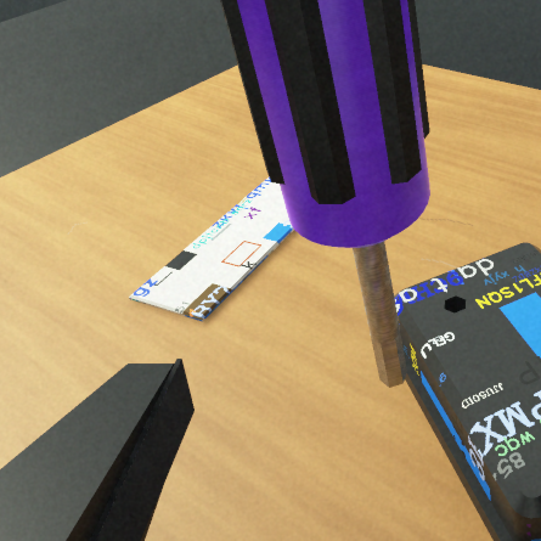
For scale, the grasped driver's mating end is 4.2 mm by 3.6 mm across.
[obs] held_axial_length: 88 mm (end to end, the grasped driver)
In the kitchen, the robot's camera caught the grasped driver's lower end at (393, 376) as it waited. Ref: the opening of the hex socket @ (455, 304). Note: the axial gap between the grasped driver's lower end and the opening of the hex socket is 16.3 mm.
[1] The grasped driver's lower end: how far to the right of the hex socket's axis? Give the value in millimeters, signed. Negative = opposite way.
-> -11.8

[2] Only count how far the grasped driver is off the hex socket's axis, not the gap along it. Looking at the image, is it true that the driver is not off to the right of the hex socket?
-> Yes

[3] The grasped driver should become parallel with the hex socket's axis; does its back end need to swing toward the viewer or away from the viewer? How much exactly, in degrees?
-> away, 5°

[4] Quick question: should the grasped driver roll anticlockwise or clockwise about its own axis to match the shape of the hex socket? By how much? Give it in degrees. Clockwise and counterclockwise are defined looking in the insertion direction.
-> anticlockwise, 9°

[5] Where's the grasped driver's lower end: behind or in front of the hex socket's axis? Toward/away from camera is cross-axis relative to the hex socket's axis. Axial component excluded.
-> in front

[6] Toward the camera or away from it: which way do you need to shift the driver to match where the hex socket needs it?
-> Away
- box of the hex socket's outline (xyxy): [444, 296, 465, 312]
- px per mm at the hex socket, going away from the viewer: 3.6
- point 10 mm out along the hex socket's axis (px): (451, 264)
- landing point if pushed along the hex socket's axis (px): (405, 449)
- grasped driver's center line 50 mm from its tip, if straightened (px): (343, 69)
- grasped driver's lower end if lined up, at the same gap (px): (448, 238)
